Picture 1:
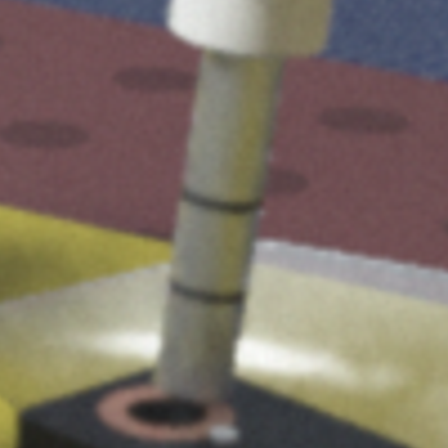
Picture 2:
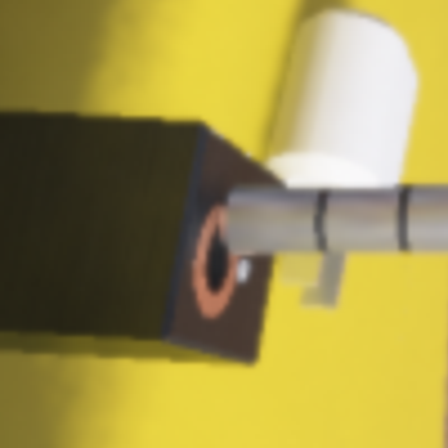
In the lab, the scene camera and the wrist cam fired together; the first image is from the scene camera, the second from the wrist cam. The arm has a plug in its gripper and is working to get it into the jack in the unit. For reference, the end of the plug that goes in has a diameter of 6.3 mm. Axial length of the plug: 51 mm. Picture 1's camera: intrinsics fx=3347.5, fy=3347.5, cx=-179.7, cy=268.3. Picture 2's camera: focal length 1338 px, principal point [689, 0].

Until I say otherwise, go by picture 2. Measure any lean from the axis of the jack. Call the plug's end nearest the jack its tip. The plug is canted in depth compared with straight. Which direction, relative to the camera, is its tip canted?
Toward the camera
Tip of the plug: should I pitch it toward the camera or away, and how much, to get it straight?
Away, 3°
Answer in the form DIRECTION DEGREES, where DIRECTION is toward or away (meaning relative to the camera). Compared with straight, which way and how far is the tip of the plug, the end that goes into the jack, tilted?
toward 3
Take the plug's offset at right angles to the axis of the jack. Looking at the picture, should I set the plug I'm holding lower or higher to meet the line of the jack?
lower
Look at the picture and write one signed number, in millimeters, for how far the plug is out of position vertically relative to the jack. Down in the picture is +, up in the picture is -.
-3.6 mm
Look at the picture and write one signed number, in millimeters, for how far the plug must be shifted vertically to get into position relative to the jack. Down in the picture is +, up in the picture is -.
+3.6 mm
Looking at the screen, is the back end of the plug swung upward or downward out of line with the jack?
upward
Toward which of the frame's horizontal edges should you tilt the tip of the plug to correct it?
Toward the top edge
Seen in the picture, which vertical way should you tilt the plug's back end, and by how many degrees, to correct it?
Down, 4°
